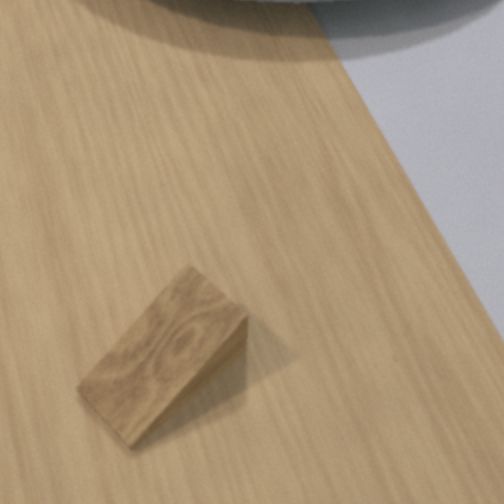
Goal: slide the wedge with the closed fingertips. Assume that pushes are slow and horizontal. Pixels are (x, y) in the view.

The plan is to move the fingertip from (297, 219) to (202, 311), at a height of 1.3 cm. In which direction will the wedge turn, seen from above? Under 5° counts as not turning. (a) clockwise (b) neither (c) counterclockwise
b
